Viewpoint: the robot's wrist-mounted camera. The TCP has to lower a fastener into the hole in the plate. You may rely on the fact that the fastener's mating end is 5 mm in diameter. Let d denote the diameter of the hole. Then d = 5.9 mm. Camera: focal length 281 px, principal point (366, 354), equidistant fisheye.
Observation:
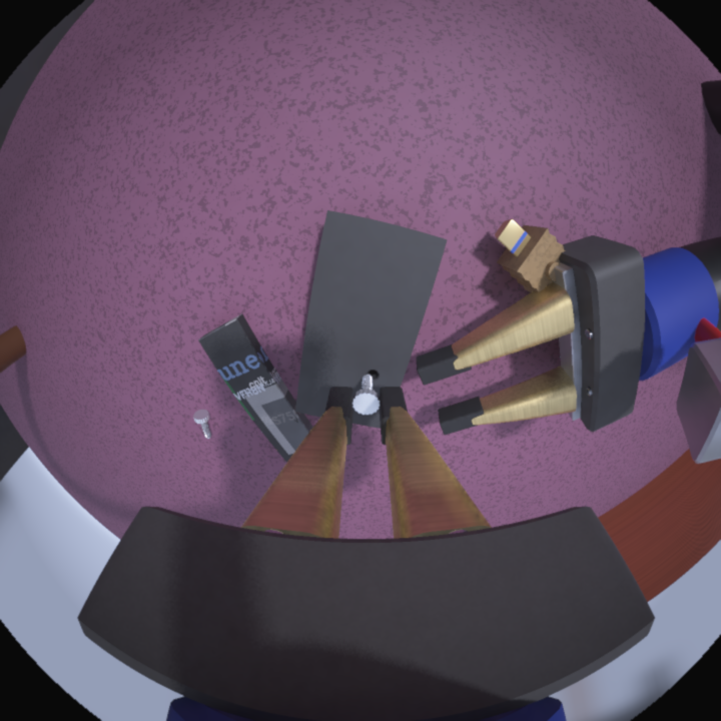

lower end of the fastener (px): (367, 378)
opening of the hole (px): (372, 375)
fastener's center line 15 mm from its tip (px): (366, 395)
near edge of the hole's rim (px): (372, 370)
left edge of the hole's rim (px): (366, 375)
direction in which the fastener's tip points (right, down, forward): [0.03, -0.45, 0.89]
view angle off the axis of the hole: 31°
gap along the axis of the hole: 0.0 cm
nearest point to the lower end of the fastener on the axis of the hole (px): (372, 375)
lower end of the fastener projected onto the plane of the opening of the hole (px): (367, 378)
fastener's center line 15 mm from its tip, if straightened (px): (367, 395)
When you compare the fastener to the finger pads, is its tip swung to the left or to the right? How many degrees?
2° right
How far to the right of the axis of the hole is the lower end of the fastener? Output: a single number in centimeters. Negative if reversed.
-0.3
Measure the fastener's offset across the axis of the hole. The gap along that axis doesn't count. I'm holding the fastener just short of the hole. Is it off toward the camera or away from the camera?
It's off away from the camera.
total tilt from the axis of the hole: 1°
